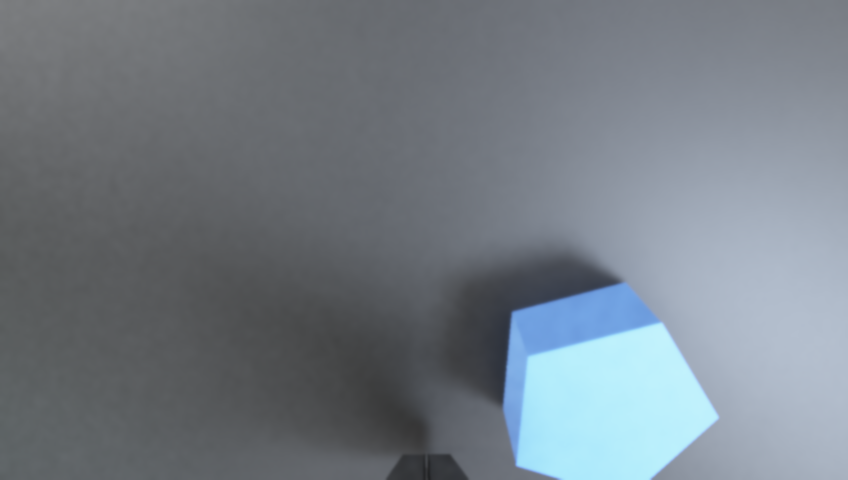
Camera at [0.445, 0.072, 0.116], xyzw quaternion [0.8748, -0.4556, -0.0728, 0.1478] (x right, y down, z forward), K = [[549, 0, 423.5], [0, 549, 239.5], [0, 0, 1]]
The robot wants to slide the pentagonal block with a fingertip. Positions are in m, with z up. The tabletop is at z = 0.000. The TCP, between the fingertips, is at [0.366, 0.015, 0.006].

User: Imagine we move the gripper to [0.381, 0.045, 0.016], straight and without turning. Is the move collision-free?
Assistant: Yes
